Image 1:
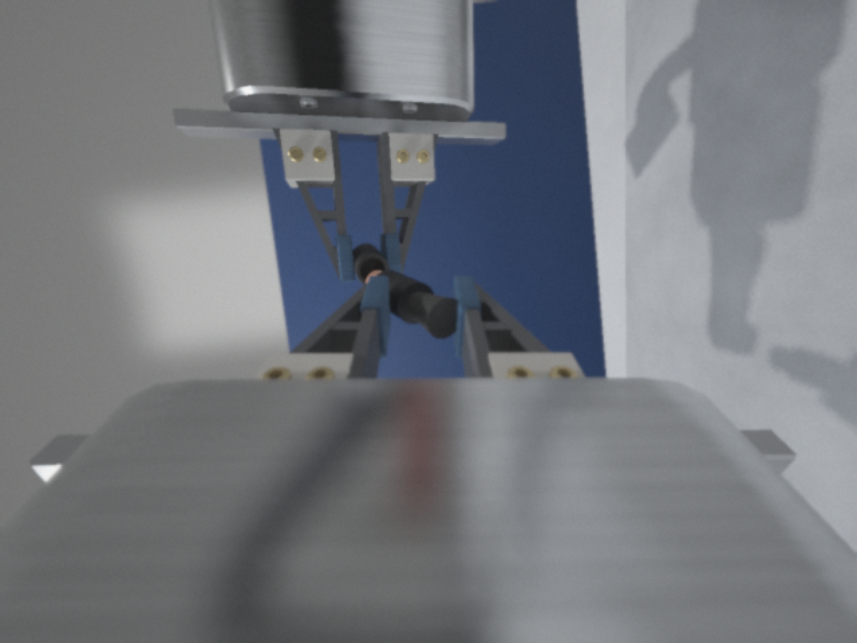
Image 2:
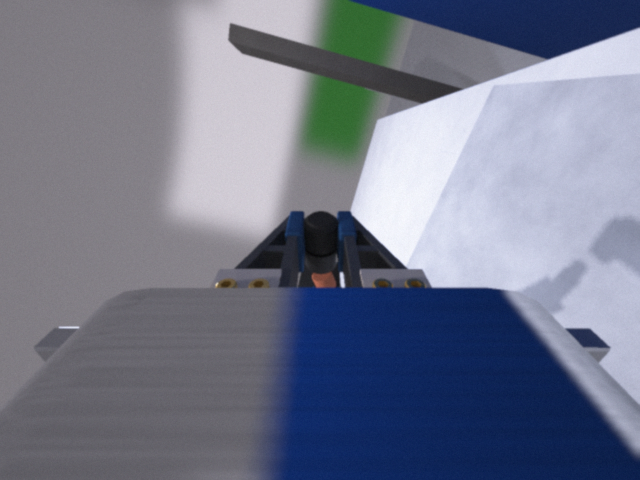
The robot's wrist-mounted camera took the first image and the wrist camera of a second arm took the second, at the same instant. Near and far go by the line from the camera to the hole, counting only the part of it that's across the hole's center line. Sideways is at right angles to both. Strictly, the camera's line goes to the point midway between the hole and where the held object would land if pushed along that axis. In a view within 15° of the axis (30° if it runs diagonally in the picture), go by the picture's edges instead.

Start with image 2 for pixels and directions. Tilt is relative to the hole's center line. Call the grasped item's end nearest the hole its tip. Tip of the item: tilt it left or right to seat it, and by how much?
Right by 16.7°
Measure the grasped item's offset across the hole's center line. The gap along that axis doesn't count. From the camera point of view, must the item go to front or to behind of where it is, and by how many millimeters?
To front, 2.3 mm
